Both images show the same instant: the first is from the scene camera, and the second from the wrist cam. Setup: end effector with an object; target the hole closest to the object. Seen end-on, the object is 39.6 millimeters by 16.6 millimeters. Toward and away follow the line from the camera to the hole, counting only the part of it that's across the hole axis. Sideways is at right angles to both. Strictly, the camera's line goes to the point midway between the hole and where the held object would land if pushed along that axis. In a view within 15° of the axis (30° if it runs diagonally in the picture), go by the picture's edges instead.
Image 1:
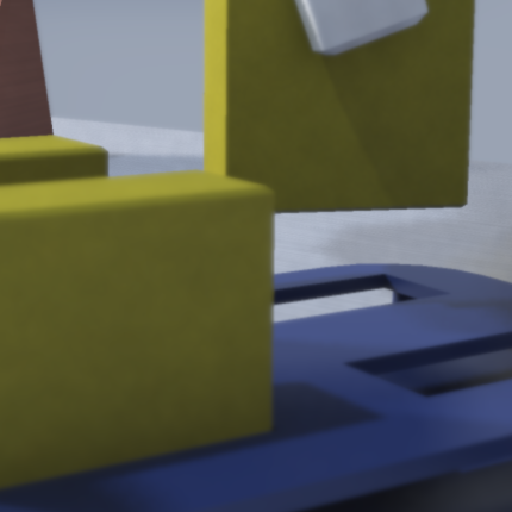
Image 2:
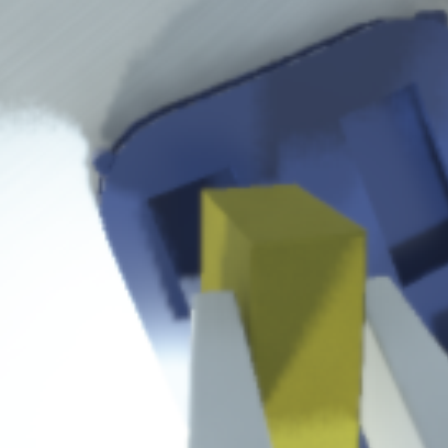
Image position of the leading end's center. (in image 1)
(333, 203)
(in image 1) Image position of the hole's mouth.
(322, 297)
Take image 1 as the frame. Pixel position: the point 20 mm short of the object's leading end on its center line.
(335, 79)
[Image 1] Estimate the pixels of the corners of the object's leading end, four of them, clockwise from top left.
(208, 198), (427, 192), (461, 207), (228, 215)
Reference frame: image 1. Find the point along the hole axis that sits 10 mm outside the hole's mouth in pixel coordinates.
(323, 238)
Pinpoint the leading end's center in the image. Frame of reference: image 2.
(247, 289)
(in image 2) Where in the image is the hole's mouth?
(224, 272)
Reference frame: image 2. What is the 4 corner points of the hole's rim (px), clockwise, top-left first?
(145, 199), (231, 165), (299, 337), (216, 372)
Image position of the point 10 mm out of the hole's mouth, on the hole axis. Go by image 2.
(235, 286)
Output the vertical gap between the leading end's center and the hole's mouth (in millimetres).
16 mm
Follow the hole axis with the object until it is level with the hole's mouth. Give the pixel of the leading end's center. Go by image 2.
(229, 266)
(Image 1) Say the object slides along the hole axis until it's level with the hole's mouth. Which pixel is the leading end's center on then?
(331, 298)
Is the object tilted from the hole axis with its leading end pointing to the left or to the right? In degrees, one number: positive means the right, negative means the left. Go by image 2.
0
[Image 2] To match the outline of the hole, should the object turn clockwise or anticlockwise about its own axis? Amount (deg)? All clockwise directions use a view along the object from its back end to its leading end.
anticlockwise, 20 degrees
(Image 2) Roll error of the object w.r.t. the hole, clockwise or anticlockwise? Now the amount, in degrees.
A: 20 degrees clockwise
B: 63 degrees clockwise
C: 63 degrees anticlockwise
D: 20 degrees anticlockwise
A
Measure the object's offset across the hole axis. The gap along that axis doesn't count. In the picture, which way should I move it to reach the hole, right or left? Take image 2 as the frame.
left
